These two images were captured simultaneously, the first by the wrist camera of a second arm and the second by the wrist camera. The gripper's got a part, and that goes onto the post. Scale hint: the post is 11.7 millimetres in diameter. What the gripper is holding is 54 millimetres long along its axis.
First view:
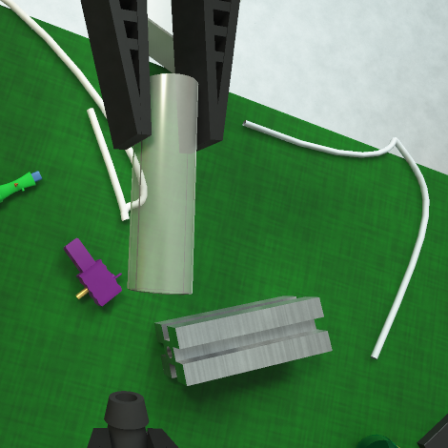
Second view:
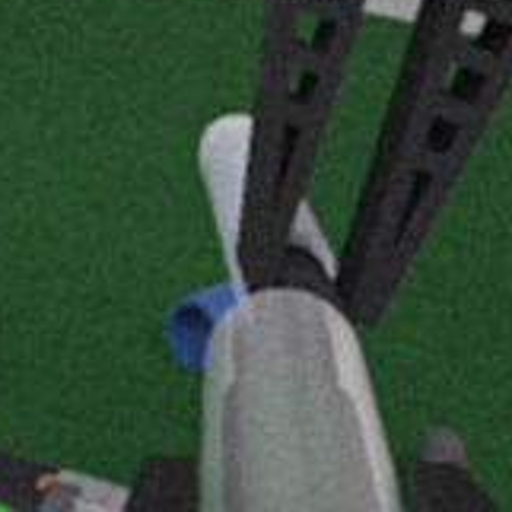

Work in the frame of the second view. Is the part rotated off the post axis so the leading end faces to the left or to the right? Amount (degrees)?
4° right
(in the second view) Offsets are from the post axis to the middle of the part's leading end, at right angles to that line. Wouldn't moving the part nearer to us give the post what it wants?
No
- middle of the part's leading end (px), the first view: [159, 291]
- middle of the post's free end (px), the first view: [126, 397]
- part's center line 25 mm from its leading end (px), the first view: [162, 194]
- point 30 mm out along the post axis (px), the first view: [125, 282]
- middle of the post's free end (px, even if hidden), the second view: [309, 342]
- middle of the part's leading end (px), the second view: [283, 368]
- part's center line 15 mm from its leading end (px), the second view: [291, 428]
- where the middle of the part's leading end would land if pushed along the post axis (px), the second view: [258, 287]
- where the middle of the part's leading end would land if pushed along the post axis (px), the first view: [160, 403]
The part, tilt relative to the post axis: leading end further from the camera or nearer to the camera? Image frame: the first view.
nearer
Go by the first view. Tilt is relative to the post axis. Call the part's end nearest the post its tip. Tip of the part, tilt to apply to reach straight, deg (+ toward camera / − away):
-3°
